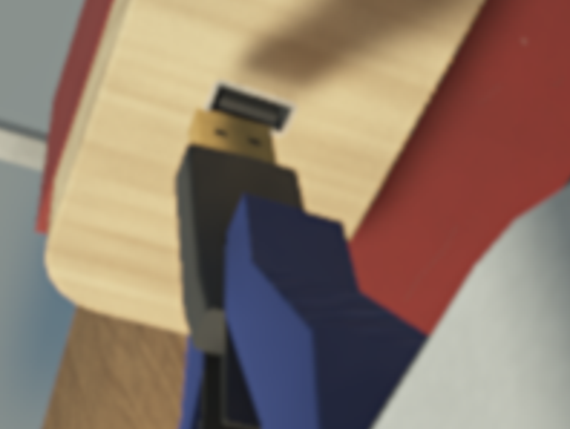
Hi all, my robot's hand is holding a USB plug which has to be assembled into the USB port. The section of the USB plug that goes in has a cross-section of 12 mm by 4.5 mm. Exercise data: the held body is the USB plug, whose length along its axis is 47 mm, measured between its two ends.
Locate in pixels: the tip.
(229, 129)
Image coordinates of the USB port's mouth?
(250, 108)
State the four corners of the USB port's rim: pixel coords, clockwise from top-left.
(218, 82), (294, 107), (281, 133), (207, 110)
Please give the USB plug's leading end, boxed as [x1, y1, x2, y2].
[187, 106, 272, 151]
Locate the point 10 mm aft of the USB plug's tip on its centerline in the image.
(234, 166)
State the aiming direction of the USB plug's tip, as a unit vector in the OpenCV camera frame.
[-0.10, -0.66, 0.74]
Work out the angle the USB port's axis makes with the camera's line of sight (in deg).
31
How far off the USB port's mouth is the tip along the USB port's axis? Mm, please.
7.5 mm
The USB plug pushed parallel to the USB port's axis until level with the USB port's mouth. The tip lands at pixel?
(227, 103)
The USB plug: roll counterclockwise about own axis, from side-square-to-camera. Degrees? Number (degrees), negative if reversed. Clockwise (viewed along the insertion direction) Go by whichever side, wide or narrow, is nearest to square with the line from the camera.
-26
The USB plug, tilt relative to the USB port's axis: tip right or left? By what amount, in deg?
1 deg left
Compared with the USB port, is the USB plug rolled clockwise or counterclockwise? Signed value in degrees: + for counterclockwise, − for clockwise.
+2
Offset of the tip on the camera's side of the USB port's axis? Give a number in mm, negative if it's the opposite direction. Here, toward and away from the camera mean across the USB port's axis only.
+1.4
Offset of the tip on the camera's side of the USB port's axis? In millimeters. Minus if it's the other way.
+1.4
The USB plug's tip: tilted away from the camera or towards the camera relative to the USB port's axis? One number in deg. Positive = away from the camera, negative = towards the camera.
0
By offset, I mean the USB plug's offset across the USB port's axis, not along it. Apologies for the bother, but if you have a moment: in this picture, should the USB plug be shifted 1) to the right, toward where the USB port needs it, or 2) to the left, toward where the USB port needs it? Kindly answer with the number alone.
1
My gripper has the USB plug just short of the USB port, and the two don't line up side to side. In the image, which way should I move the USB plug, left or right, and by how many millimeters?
Right, 3.6 mm
